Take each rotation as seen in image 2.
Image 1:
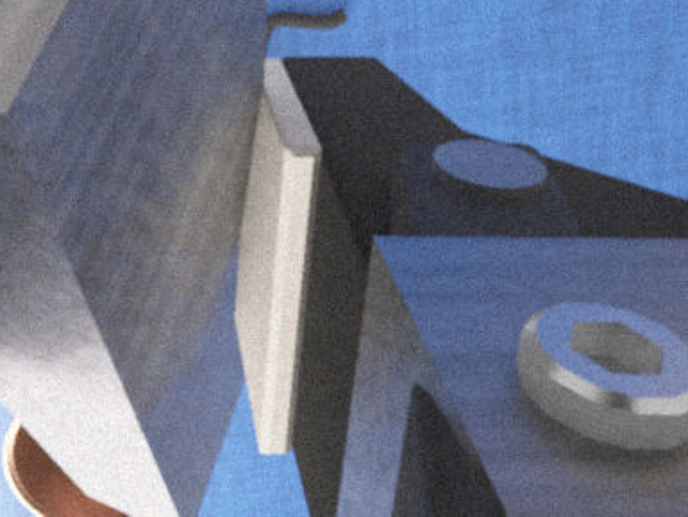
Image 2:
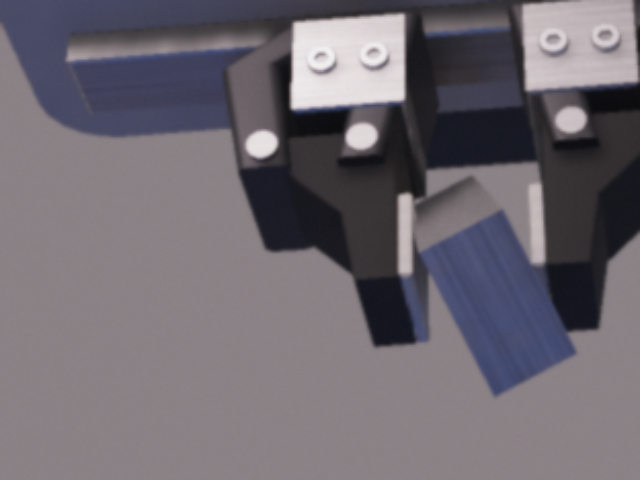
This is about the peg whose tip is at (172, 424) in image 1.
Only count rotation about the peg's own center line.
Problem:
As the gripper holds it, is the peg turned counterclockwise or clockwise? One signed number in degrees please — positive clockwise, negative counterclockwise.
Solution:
-23

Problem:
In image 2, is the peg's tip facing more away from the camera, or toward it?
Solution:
Toward
